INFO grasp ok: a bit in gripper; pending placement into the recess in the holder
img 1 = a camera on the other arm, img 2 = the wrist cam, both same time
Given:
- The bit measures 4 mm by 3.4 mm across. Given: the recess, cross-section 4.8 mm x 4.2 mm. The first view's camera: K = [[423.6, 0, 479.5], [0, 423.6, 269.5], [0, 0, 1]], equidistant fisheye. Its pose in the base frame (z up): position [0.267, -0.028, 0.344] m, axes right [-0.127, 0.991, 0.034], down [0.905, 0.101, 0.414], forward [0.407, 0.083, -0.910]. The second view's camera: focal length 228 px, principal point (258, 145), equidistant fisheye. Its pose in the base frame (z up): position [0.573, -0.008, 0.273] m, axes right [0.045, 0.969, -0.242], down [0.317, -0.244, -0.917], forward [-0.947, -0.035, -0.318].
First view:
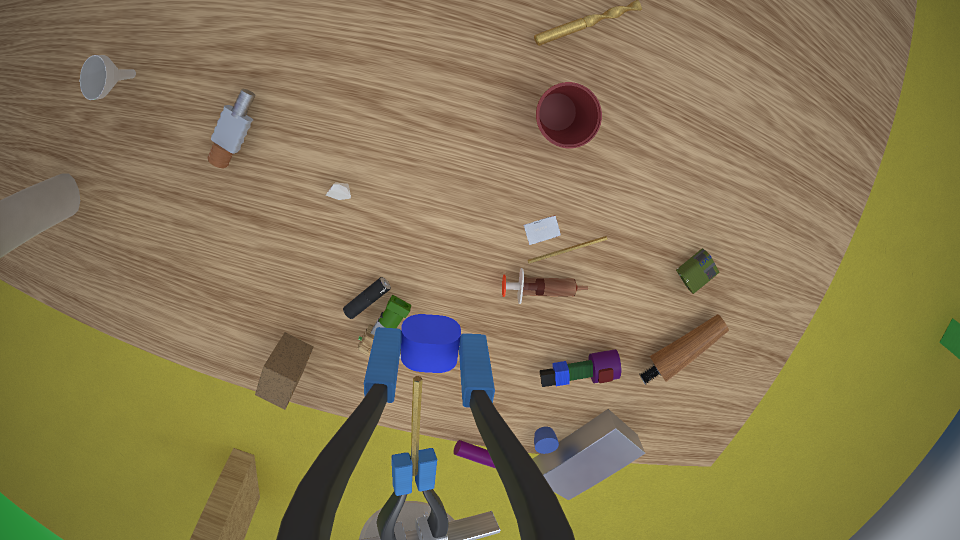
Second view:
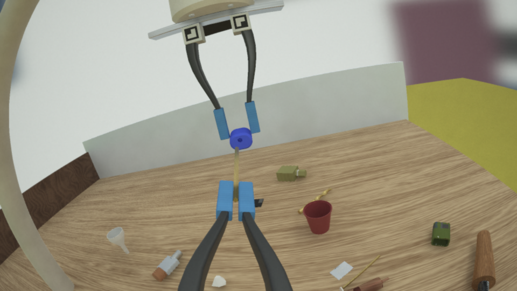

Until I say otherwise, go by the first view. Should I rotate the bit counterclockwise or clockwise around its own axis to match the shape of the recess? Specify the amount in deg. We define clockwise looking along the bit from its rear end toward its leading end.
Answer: Hard to tell from this view: probably between 6° counterclockwise and 39° counterclockwise. I'd look again from closer, or from another side.

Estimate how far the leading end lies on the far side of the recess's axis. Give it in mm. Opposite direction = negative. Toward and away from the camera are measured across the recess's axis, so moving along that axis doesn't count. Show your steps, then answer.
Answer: The first view: leading end at (417, 378), recess at (427, 364)
The second view: leading end at (236, 148), recess at (240, 140)
Let g be the gap along the axis, d the offset away from the first view's camera, and s the offset to the right in the first view
s ≈ -3.6 mm
In the first view it looks 6.1 mm out along the axis: 0.72 g - 0.7 d - 0.01 s = 6.1
In the second view it looks 7.5 mm out along the axis: 0.4 g + 0.89 d - 0.21 s = 7.5
Solving: g = 11.0 mm, d = 2.6 mm
Answer: 2.6

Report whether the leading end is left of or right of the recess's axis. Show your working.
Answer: Leading end at (417, 378), recess at (427, 364)
Gap along the axis ≈ 11.0 mm
Pushed straight in, it lands at (418, 359)
Its miss has a component of 9.2 px left
Scale that way ≈ 2.59 px/mm
Offset = 9.2 / 2.59 = 3.6 mm
Answer: Left

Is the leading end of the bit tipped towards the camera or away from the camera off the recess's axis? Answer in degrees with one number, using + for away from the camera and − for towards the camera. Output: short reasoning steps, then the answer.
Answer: Leading end at (417, 378)
50 mm back along its center line: (414, 448)
If it were straight, that would be at (414, 448)
The difference has a component of 0.0 px towards the camera
At about 1.65 px/mm, that's 0.0 / 1.65 = 0.0 mm
Its rear end leans asin(0.0 / 50) = 0° that way
Answer: 0
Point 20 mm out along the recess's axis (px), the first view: (425, 398)
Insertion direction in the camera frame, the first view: [0.13, -0.85, -0.51]
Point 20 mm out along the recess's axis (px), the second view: (240, 149)
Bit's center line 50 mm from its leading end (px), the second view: (236, 178)
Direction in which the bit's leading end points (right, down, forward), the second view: [-0.07, -0.42, 0.91]
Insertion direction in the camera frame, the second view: [-0.07, -0.42, 0.91]
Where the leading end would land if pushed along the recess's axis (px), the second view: (237, 143)
